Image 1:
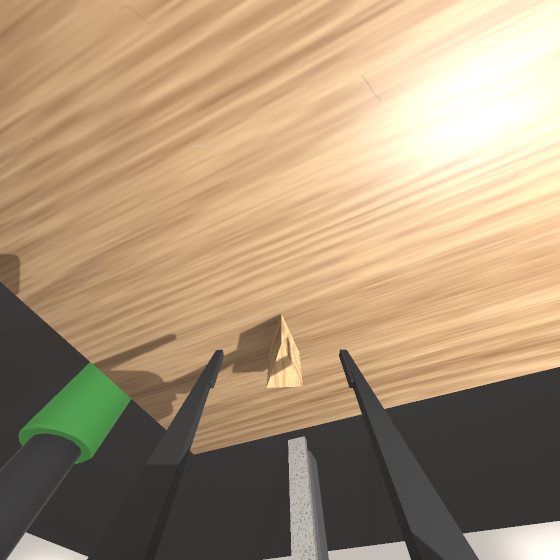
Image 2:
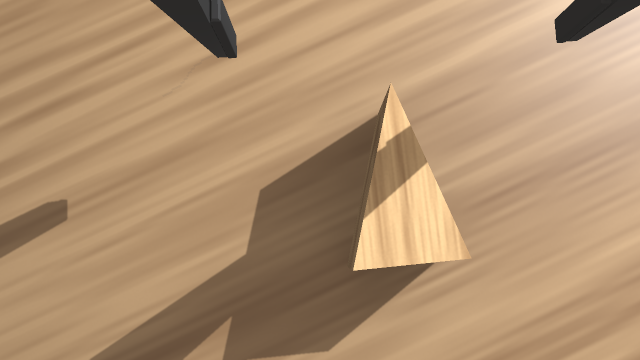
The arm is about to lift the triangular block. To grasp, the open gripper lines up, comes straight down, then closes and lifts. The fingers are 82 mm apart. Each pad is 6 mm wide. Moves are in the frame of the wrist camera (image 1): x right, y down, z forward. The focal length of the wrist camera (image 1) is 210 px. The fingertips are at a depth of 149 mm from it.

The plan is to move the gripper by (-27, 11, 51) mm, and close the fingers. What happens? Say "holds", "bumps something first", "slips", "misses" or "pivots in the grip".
holds

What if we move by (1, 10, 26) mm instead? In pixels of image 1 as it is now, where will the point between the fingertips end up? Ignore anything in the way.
(281, 354)

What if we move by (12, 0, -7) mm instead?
(299, 356)

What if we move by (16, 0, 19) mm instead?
(300, 344)

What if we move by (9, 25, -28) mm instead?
(297, 413)

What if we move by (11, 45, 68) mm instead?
(291, 372)

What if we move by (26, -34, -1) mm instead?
(317, 304)

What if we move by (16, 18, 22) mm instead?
(300, 364)

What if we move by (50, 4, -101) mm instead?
(501, 520)
